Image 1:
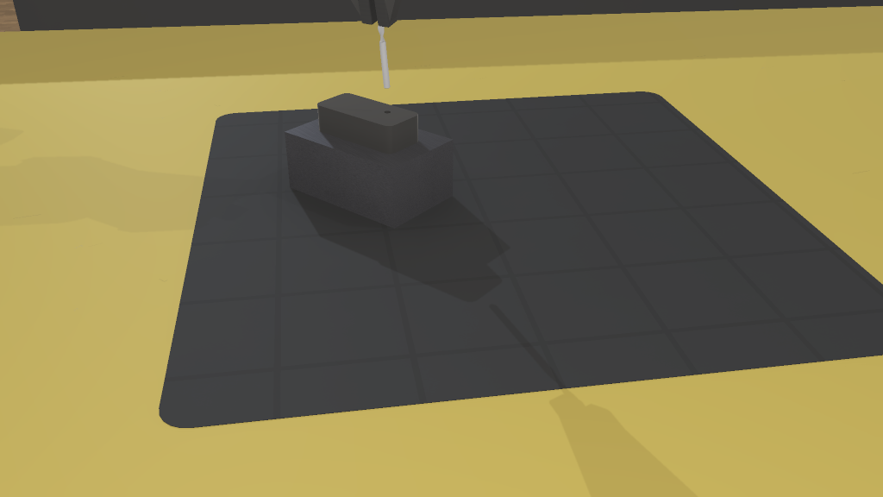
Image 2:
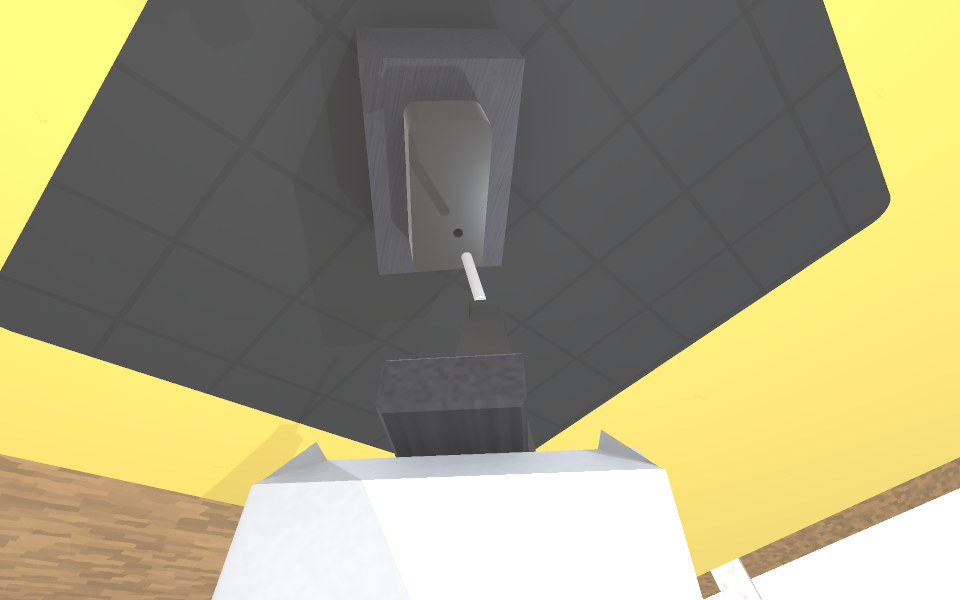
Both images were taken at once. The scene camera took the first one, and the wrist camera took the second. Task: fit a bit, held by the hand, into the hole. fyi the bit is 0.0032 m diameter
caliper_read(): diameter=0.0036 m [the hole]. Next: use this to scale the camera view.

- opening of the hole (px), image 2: (458, 233)
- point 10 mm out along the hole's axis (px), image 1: (386, 93)
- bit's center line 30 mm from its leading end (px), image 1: (381, 28)
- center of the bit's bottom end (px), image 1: (387, 87)
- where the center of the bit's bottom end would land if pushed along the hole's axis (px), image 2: (459, 233)
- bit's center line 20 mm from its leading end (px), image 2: (478, 294)
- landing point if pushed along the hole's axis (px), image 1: (387, 111)
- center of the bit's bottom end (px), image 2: (466, 256)
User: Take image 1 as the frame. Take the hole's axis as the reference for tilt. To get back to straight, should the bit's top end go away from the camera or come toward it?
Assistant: Toward
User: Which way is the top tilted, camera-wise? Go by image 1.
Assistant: Away from the camera.
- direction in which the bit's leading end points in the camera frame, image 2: [-0.19, -0.60, 0.78]
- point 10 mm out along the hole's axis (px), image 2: (463, 251)
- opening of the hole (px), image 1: (387, 112)
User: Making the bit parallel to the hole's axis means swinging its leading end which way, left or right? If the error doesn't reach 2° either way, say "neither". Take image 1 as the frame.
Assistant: left
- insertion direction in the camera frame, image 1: [0.00, 0.87, 0.49]
